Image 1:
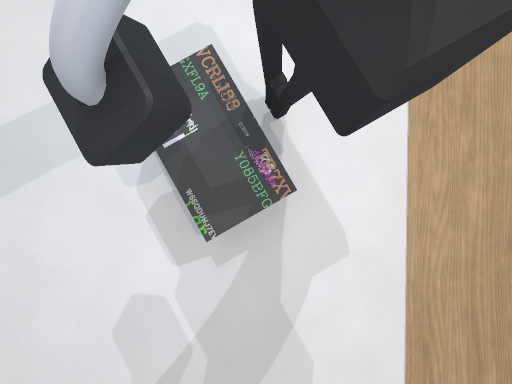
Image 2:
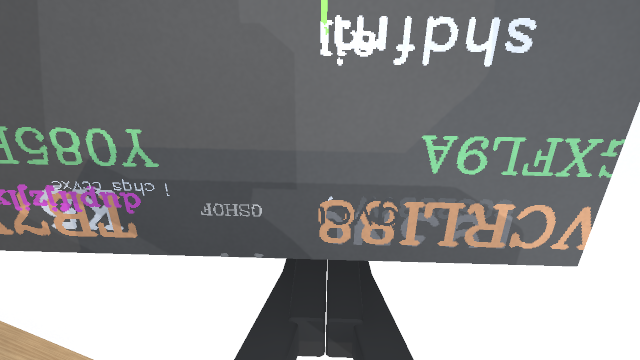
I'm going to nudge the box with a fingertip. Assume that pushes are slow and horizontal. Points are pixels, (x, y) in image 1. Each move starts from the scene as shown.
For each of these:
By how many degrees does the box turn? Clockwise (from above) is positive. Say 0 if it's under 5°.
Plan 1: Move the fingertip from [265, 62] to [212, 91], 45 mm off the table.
-13
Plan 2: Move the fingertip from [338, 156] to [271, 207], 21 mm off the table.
16
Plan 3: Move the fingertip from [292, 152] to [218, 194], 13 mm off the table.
35
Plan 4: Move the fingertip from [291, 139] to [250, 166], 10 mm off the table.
9
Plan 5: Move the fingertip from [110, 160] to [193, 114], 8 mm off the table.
26
